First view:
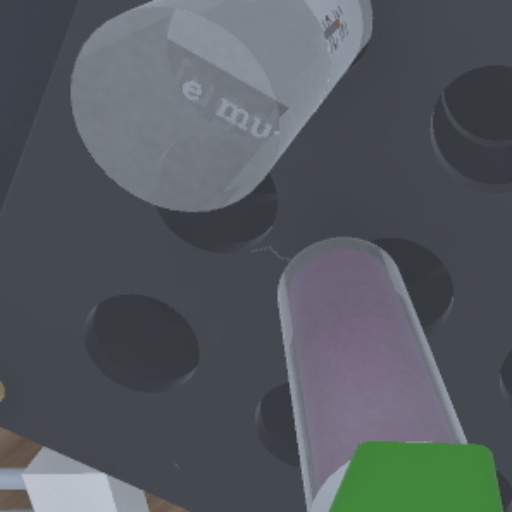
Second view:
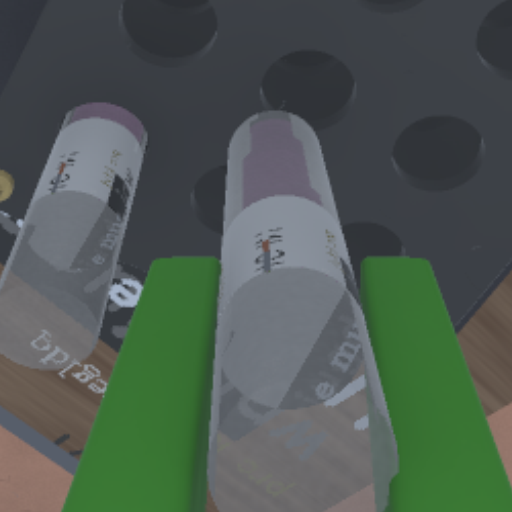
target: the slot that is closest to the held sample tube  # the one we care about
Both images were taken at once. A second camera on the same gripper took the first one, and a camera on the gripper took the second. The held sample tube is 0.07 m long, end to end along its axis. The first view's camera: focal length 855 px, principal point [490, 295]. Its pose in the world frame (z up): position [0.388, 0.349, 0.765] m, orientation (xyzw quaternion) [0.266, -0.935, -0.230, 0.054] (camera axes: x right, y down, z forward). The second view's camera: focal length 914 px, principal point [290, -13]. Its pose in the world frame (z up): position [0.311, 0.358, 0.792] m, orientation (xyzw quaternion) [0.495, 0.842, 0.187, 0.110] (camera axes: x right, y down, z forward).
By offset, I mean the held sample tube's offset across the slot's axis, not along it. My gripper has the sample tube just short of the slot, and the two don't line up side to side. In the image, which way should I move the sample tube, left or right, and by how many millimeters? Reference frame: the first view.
Right, 6.1 mm
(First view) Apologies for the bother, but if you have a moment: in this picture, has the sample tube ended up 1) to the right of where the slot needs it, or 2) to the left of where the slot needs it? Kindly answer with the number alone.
2
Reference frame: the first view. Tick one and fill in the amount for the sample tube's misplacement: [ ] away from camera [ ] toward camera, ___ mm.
Toward camera, 3.4 mm
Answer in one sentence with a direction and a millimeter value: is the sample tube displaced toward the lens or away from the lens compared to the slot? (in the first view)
It is displaced 3.4 mm toward the lens.
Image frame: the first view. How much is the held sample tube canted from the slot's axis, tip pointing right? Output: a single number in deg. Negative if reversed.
-17
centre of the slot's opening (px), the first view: [394, 292]
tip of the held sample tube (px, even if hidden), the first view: [339, 288]
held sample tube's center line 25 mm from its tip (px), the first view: [377, 429]
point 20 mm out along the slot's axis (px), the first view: [370, 382]
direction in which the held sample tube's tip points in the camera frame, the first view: [-0.27, -0.49, 0.83]
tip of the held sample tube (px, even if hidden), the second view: [274, 153]
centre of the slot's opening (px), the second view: [308, 91]
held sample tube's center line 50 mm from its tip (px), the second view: [290, 323]
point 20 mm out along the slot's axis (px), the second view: [310, 170]
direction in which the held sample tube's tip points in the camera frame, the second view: [-0.05, -0.14, 0.99]
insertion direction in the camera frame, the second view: [0.00, -0.42, 0.91]
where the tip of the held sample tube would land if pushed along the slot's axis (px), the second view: [275, 118]
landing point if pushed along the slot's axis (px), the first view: [353, 253]
